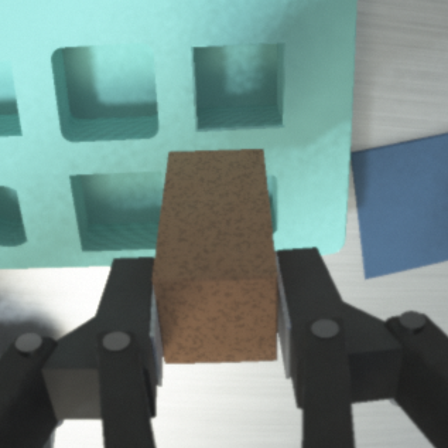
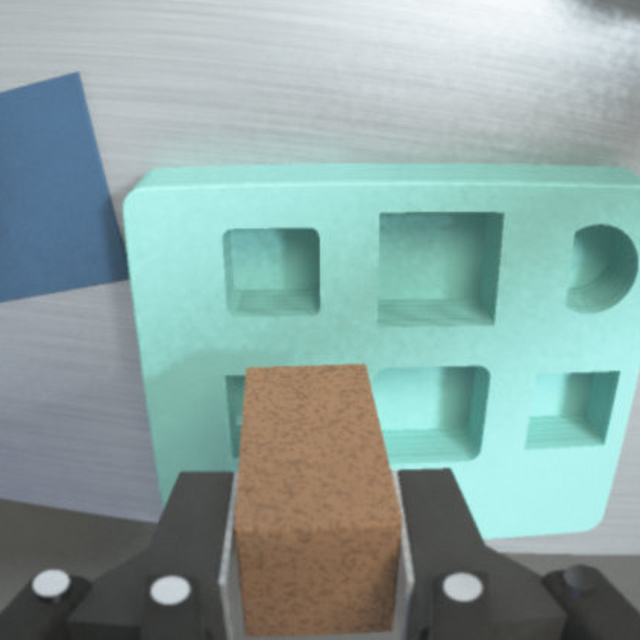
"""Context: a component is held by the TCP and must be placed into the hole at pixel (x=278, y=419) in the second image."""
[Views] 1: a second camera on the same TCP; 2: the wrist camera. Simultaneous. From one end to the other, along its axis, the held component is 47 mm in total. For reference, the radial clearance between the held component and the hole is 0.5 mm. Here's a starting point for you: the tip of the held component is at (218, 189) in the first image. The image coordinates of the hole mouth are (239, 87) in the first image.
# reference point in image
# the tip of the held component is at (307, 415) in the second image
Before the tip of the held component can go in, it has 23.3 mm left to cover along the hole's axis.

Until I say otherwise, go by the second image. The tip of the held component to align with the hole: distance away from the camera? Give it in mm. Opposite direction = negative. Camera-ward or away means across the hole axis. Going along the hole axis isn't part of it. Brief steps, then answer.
The second image: tip at (307, 415), hole at (278, 419)
The first image: tip at (218, 189), hole at (239, 87)
Let g be the gap along the axis, d the offset away from the second image's camera, and s the offset to the right in the second image
s ≈ 6.0 mm
In the second image it looks -1.2 mm out along the axis: 0.55 g + 0.83 d - 0.03 s = -1.2
In the first image it looks 23.1 mm out along the axis: 0.38 g - 0.91 d - 0.17 s = 23.1
Solving: g = 23.4 mm, d = -16.7 mm
Final answer: 16.7
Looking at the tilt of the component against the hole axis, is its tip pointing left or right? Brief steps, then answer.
Tip at (307, 415)
30 mm back along its center line: (314, 512)
If it were straight, that would be at (306, 518)
The difference has a component of 7.3 px right
At about 6.35 px/mm, that's 7.3 / 6.35 = 1.1 mm
Its back end leans asin(1.1 / 30) = 2° that way, so its tip points left
Final answer: left
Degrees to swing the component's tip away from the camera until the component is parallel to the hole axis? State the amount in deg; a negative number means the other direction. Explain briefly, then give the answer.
If it were straight, the component would be seen about 33° from end-on
It's seen about 31° from end-on
Its back end leans 33 - 31 = 2° closer to the camera, so its tip points farther from the camera
Final answer: -2
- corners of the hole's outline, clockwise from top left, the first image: (193, 47), (283, 44), (283, 125), (197, 130)
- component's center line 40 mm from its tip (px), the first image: (217, 300)
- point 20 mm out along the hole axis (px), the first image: (244, 119)
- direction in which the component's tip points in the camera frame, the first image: [-0.08, -0.44, 0.89]
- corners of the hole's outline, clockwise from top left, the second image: (224, 377), (327, 376), (328, 459), (231, 459)
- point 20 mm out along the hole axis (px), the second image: (274, 472)
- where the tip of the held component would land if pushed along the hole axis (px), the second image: (307, 357)
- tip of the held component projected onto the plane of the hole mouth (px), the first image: (215, 145)
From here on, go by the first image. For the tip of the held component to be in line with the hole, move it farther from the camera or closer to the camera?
closer
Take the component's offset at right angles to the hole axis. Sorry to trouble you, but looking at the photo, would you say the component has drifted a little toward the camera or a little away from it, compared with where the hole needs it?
away
